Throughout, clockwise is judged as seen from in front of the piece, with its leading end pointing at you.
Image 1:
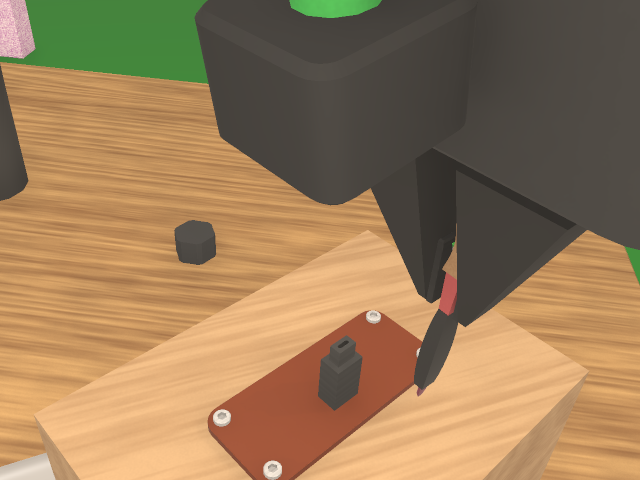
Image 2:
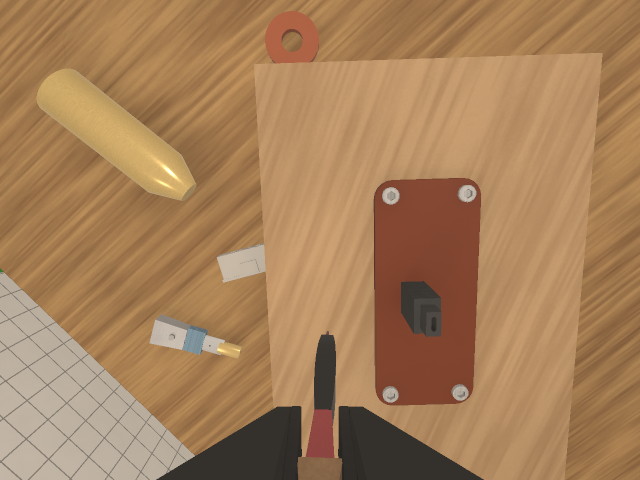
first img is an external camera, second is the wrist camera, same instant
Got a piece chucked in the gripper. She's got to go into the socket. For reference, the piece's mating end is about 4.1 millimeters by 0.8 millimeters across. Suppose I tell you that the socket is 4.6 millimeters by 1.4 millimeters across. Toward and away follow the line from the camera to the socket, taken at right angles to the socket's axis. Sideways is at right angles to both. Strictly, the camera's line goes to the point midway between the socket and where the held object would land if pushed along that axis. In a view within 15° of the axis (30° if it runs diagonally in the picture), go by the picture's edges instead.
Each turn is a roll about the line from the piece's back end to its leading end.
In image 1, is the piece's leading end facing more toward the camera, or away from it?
Away
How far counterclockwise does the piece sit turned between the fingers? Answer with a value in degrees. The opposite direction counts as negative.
-0.1
